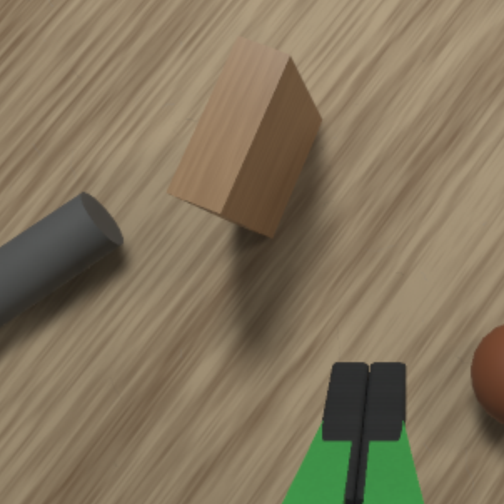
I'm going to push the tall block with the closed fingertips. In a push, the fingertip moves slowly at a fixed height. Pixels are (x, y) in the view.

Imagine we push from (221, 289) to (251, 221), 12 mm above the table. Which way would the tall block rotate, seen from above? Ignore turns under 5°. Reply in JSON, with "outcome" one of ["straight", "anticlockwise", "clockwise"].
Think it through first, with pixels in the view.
In the view, it goes mostly up.
The center of mass is at (257, 150). Projected to the push's height, it's at (273, 165).
The push's line passes through the center of mass.
Pushing up, through the center of mass, slides it with almost no turn.
Answer: {"outcome": "straight"}
